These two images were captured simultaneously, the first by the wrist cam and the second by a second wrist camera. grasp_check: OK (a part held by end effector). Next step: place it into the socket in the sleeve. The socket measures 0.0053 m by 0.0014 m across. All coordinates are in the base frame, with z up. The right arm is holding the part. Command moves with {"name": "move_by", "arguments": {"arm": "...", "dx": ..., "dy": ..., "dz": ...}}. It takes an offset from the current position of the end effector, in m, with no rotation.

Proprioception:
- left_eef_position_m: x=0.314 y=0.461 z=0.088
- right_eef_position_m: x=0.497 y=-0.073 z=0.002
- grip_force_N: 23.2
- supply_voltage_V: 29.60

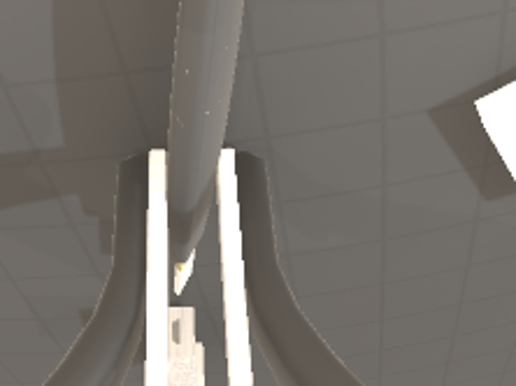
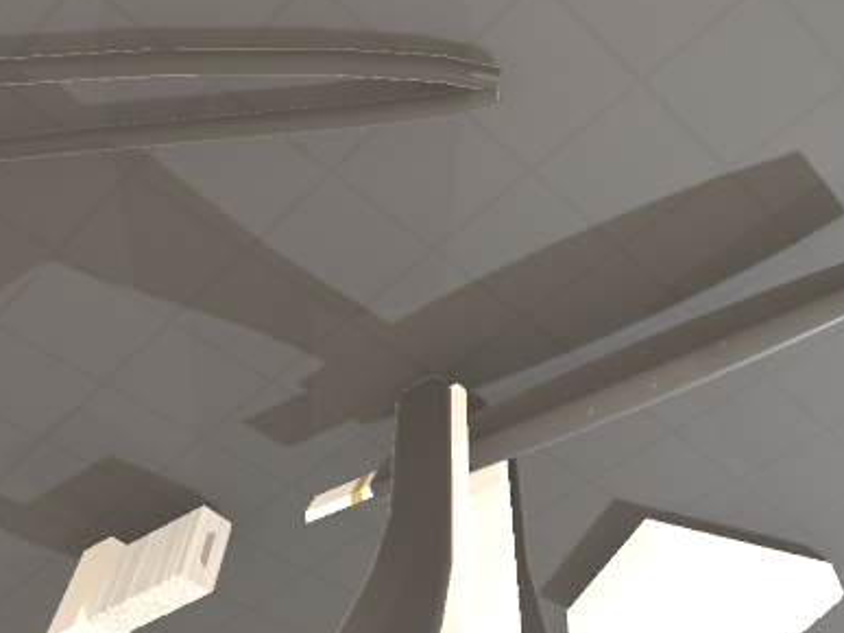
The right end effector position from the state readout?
x=0.497 y=-0.073 z=0.002
